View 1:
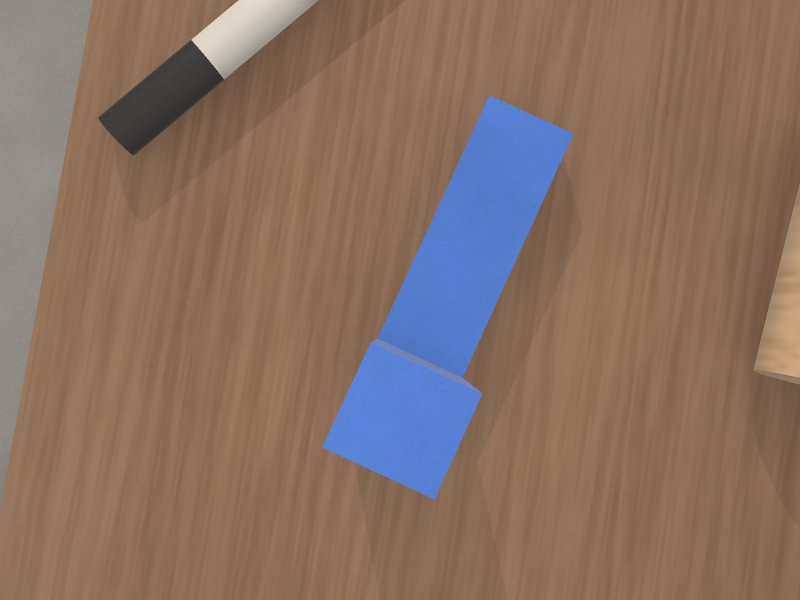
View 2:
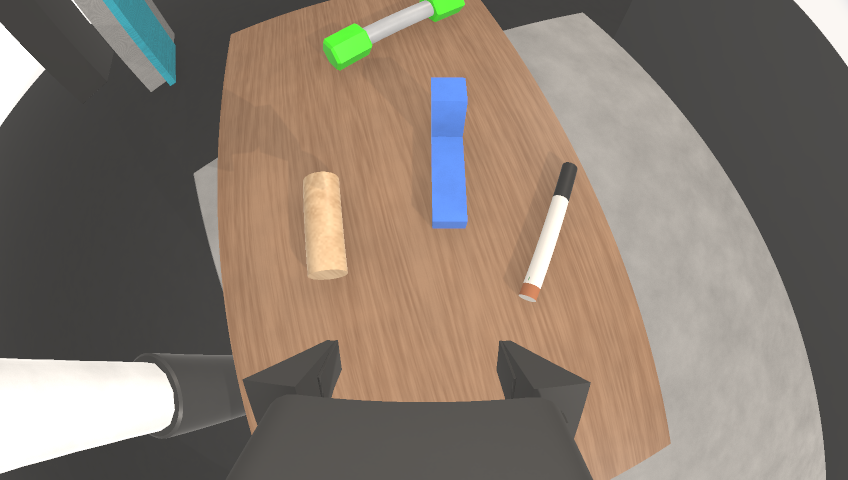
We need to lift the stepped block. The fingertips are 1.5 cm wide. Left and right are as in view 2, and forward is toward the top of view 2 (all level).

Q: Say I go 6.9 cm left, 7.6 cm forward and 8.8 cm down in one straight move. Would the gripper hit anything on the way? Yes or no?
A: No
